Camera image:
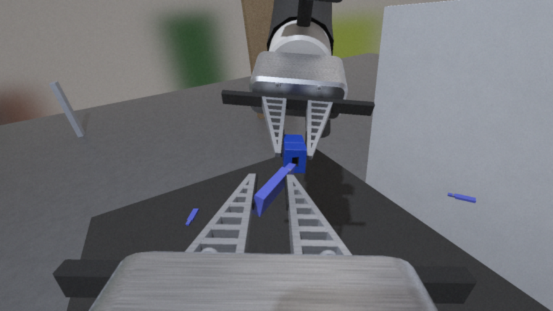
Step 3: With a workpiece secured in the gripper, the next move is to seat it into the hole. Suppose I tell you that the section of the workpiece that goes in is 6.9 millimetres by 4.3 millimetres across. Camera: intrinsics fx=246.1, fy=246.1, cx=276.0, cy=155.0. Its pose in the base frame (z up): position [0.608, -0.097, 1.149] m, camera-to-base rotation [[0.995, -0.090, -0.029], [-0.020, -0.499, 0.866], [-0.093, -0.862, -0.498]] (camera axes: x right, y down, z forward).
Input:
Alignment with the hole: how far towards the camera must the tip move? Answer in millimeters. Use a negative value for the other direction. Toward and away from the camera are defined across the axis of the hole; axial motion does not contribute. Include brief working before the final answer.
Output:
Tip at x=291, y=167, hole at x=295, y=161
Gap along the axis ≈ 12.6 mm
Pushed straight in, it lands at x=290, y=159
Its miss has a component of 2.9 px nearer to the camera
Scale that way ≈ 1.39 px/mm
Offset = 2.9 / 1.39 = 2.1 mm
Answer: -2.1
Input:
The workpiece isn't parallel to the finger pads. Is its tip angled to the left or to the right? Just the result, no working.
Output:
right
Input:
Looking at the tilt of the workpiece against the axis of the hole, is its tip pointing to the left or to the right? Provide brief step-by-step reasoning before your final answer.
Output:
Tip at x=291, y=167
30 mm back along its center line: x=269, y=192
If it were straight, that would be at x=295, y=193
The difference has a component of 25.7 px to the left
At about 1.98 px/mm, that's 25.7 / 1.98 = 13.0 mm
Its back end leans asin(13.0 / 30) = 26° that way, so its tip points to the right
Answer: right
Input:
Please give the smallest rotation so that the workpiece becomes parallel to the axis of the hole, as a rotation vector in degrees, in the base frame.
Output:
[0, 3, 25]
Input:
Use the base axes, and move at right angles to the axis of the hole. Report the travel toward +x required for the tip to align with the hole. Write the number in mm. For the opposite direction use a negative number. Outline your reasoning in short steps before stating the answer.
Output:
Move to the right ≈ 2.9 mm, along [1.00, 0.01, 0.09]
Move further from the camera ≈ 2.1 mm, along [0.09, -0.13, -0.99]
x: 2.9 × 1.0 + 2.1 × 0.09 = 3.1 mm
Answer: 3.1
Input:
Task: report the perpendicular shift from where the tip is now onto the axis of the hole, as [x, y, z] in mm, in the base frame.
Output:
[3.1, -0.2, -1.8]
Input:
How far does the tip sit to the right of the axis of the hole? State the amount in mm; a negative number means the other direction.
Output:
-2.9
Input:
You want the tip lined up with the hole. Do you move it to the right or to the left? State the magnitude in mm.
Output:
2.9 mm right
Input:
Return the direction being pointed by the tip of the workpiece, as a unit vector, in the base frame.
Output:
[0.43, 0.89, -0.12]
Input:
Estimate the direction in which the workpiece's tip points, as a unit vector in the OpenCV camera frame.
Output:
[0.43, -0.38, 0.82]
